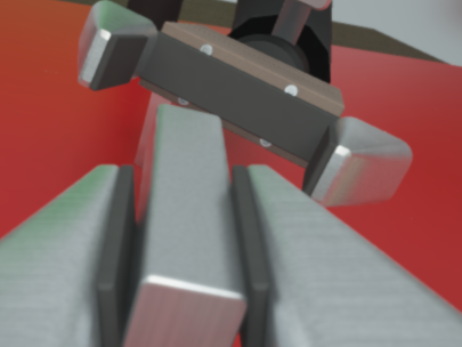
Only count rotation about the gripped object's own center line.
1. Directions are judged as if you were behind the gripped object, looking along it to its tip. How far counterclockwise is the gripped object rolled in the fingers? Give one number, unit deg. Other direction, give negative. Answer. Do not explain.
-14.6

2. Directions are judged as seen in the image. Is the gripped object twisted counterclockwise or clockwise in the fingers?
clockwise

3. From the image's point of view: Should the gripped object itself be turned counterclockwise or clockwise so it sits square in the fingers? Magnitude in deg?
counterclockwise, 14.6°
